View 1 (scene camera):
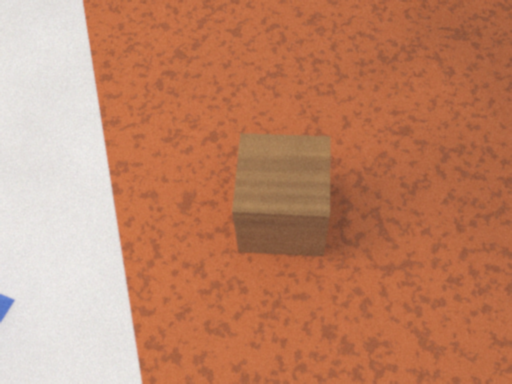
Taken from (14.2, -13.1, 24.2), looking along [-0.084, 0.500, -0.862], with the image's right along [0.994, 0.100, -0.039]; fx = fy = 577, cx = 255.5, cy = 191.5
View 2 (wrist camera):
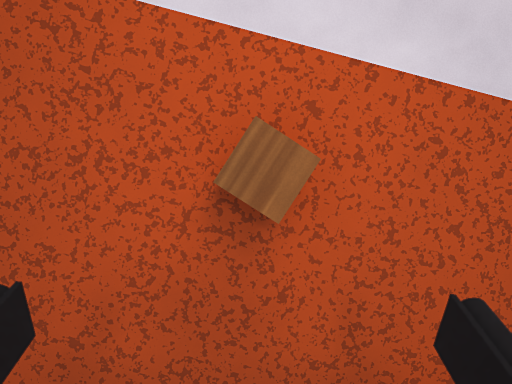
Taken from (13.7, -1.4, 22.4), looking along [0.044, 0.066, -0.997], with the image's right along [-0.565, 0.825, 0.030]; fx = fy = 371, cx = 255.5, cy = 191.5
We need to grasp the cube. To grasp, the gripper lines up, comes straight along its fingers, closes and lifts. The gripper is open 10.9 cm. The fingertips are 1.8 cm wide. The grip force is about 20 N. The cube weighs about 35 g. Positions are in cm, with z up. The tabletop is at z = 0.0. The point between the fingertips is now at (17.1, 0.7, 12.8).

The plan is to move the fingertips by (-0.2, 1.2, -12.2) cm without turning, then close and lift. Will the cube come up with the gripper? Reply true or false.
false

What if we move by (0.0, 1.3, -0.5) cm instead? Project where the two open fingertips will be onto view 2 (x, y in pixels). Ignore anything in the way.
(81, 327) and (467, 337)
